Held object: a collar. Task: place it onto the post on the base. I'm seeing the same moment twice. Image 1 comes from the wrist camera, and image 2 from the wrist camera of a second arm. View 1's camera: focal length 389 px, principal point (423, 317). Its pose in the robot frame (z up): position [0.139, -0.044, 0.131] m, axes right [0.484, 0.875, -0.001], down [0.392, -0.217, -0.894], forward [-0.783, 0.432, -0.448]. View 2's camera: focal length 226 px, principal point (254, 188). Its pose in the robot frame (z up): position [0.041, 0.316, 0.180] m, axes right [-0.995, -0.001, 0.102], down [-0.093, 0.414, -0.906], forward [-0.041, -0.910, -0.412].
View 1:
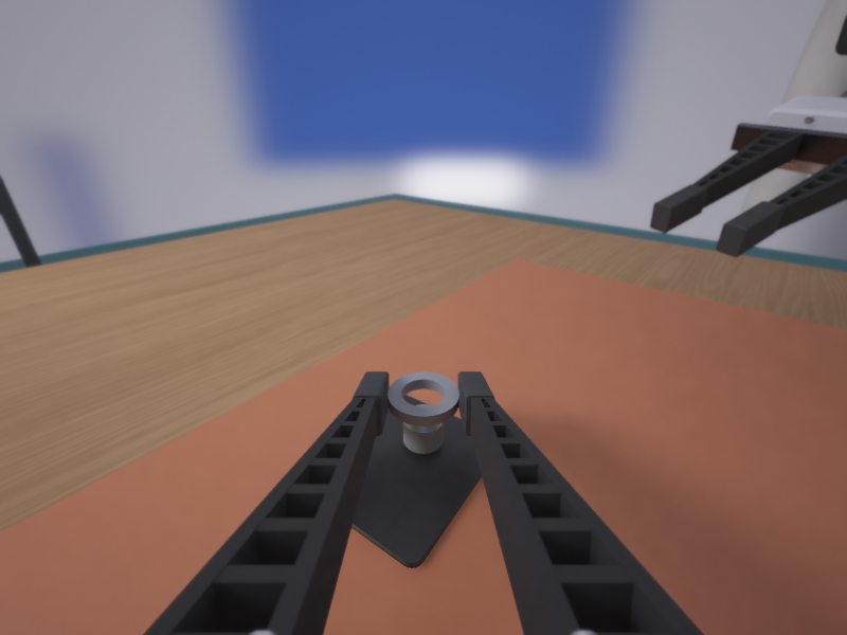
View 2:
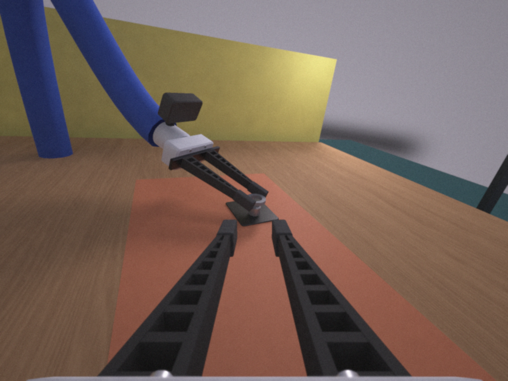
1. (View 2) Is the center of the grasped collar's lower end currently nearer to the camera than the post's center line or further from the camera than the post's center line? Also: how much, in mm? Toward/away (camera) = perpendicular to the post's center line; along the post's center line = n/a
0 mm
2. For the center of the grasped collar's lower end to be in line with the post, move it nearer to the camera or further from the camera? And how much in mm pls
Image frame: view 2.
0 mm
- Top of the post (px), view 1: (423, 414)
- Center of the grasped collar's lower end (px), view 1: (423, 402)
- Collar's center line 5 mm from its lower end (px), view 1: (423, 392)
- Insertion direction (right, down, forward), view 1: [0.00, 0.89, 0.45]
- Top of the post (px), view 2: (255, 205)
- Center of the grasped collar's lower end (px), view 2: (255, 201)
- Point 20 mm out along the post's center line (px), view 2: (256, 193)
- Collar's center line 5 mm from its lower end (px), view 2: (255, 198)
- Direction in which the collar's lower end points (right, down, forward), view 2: [-0.10, 0.91, 0.41]
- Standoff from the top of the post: 7 mm
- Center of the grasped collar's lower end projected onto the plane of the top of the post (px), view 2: (255, 205)
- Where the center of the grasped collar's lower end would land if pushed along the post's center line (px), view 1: (423, 414)
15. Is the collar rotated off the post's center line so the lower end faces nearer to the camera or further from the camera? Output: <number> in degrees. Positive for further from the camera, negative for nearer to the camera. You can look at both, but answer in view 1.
0
